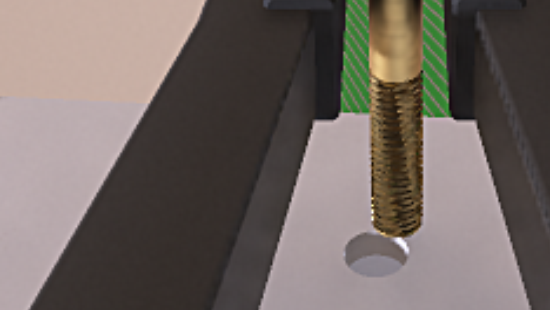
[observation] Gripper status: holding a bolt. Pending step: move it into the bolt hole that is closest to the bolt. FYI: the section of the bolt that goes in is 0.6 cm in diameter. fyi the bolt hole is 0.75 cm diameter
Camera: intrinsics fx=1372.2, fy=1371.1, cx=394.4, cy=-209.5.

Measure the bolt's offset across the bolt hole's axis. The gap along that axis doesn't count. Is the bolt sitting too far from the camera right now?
Yes
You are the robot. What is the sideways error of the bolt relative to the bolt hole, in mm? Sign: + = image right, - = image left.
+2.5 mm
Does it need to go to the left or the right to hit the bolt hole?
left
